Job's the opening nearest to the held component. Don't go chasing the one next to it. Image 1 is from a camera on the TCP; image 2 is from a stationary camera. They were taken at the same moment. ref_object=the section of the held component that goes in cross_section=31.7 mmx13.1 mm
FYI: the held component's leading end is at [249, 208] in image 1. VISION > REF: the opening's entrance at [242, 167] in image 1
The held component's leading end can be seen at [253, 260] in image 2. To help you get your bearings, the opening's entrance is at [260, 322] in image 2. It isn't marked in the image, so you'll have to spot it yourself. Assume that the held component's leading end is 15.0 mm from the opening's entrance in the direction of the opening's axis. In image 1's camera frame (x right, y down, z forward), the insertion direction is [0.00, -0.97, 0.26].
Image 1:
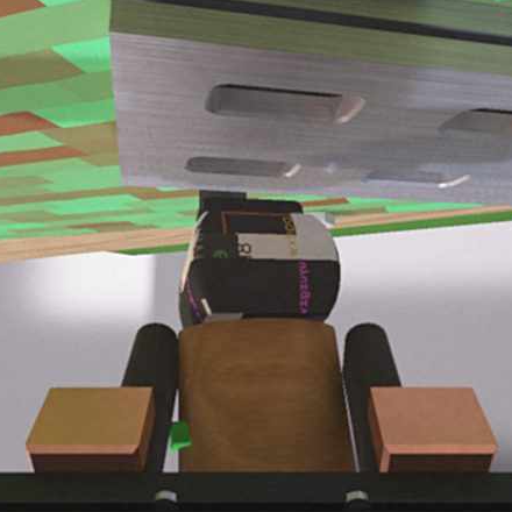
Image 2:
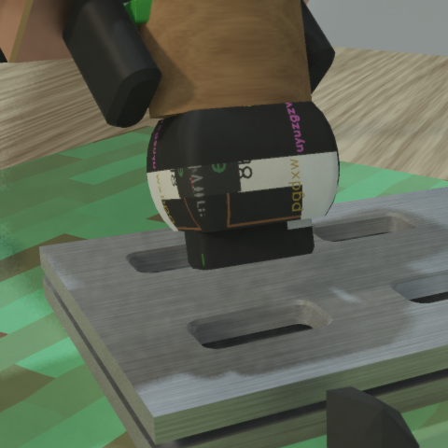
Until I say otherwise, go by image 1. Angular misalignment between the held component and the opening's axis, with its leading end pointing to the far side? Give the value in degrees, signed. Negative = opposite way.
18

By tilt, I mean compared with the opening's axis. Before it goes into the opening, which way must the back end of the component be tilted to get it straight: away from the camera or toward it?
The back end must be tilted 18° away from the camera.

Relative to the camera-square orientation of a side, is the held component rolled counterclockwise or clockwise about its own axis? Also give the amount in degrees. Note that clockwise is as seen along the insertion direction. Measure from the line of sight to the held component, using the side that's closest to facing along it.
Clockwise, 14°

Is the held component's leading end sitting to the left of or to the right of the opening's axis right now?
Right

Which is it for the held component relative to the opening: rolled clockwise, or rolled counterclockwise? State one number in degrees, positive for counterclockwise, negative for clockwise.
-1

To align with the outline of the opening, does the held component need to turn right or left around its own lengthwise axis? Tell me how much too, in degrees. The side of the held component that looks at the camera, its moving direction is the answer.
Left, 1°

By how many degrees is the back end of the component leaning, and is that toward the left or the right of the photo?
4°, toward the right.

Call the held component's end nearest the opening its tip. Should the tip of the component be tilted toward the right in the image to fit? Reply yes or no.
yes

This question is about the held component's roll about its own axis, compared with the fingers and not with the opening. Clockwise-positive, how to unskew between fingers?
-13°

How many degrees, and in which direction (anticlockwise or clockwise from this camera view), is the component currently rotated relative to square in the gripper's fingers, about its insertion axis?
13°, clockwise

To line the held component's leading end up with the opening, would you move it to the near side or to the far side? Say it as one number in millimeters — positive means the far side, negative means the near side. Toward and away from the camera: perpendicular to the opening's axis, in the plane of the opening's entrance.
6

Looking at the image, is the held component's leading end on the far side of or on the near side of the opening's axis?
Near side
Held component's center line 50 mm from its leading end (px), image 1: [261, 376]
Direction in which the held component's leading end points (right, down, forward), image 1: [-0.08, -0.84, 0.54]
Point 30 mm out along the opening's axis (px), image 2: [259, 213]
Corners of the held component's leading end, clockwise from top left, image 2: [189, 268], [295, 251], [315, 253], [205, 270]
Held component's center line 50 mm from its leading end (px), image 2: [228, 65]
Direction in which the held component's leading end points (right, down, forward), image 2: [0.11, 0.99, 0.13]
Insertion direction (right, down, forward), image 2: [-0.04, 0.92, 0.39]
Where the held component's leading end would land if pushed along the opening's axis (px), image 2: [253, 312]
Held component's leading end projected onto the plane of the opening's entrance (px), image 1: [249, 162]

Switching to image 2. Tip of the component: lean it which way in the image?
Left

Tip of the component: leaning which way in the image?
Right
